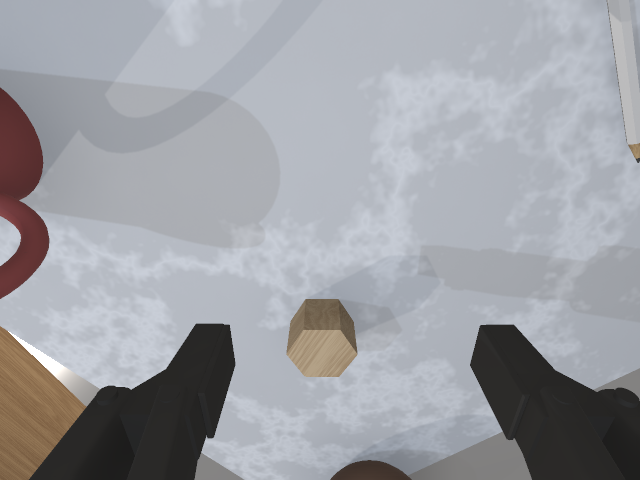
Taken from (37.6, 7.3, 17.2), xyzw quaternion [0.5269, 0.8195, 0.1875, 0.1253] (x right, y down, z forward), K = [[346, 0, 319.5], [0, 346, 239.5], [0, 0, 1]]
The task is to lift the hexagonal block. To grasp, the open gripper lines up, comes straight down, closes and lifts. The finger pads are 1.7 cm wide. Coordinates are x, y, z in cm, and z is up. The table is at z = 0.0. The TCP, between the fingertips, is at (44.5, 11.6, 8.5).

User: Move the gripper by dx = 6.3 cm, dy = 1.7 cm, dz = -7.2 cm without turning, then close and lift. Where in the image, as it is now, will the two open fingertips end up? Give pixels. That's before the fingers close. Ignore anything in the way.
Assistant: (255, 340) and (387, 340)

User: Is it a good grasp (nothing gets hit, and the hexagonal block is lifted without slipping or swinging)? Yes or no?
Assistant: Yes
